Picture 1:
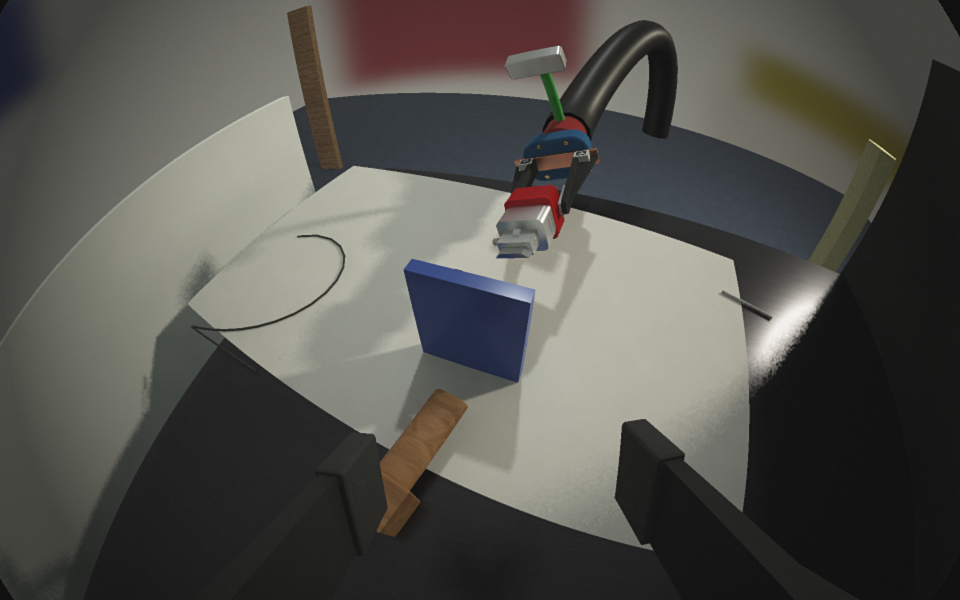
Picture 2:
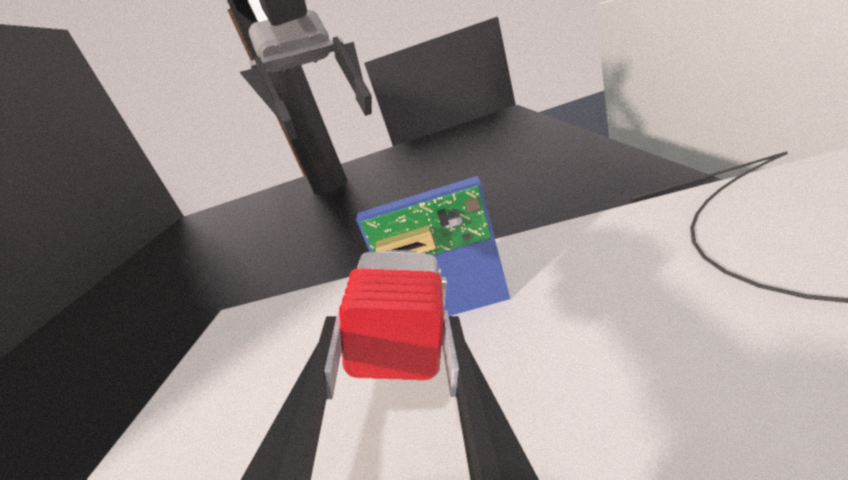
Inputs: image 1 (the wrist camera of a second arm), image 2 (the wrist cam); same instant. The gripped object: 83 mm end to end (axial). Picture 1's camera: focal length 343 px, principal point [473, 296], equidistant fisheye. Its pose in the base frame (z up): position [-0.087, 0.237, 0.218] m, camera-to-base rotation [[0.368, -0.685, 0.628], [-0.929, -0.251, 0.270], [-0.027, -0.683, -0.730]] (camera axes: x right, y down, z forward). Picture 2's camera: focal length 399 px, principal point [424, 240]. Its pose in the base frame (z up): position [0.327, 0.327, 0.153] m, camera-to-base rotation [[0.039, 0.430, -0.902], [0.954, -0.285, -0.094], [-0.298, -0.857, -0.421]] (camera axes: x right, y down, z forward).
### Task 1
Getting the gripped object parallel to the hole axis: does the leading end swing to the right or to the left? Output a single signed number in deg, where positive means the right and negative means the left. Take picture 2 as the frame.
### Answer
-2
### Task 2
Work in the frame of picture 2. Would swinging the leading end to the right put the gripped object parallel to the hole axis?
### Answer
no
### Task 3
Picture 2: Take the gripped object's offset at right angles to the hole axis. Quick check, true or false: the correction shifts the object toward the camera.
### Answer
False
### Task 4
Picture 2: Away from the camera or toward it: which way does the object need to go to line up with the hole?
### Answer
away
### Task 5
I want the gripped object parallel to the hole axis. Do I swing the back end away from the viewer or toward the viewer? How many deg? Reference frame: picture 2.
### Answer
1 deg toward
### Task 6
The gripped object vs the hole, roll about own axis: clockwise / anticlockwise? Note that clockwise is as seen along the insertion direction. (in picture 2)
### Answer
clockwise
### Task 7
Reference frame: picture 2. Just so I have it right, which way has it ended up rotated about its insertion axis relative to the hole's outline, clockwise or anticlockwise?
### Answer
Clockwise
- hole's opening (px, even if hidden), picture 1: [499, 293]
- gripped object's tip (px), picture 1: [511, 256]
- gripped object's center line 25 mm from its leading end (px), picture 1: [521, 238]
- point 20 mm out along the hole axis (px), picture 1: [507, 276]
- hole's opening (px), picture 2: [405, 248]
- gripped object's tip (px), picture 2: [401, 253]
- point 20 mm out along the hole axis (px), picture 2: [405, 262]
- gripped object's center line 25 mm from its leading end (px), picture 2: [398, 274]
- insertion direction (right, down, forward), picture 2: [-0.04, -0.43, 0.90]
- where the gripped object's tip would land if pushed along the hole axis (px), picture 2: [401, 233]
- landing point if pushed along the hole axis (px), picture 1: [498, 281]
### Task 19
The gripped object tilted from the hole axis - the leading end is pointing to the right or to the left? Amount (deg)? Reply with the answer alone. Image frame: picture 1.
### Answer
3 deg left
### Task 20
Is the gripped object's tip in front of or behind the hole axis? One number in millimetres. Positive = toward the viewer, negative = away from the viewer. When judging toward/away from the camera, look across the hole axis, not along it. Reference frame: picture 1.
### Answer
+11.0
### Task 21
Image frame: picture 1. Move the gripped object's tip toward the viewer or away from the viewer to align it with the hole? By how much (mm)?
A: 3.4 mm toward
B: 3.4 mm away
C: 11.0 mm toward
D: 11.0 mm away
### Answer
D
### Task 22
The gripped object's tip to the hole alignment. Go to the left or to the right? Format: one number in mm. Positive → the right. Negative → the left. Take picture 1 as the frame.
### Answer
+4.4
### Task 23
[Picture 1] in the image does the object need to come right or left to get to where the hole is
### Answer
right
